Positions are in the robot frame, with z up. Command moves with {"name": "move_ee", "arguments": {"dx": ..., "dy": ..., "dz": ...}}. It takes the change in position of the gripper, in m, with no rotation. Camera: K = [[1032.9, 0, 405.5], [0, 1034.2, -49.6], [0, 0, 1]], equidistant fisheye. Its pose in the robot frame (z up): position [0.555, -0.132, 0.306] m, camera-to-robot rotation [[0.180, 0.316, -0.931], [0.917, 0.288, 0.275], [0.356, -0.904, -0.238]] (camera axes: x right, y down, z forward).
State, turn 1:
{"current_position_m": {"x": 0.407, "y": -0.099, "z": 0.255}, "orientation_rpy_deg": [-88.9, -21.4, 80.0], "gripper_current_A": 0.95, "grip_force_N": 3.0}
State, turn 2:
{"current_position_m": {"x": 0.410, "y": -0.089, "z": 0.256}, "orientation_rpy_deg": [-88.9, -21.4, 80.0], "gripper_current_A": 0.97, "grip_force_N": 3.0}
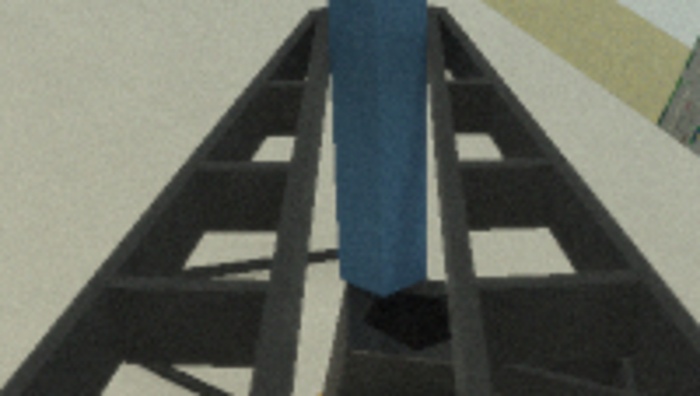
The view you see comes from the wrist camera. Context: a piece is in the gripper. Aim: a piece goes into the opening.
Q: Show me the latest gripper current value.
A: 0.97 A
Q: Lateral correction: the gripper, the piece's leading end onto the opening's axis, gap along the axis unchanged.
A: {"name": "move_ee", "arguments": {"dx": 0.010, "dy": 0.004, "dz": 0.001}}
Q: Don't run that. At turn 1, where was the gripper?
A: {"x": 0.407, "y": -0.099, "z": 0.255}
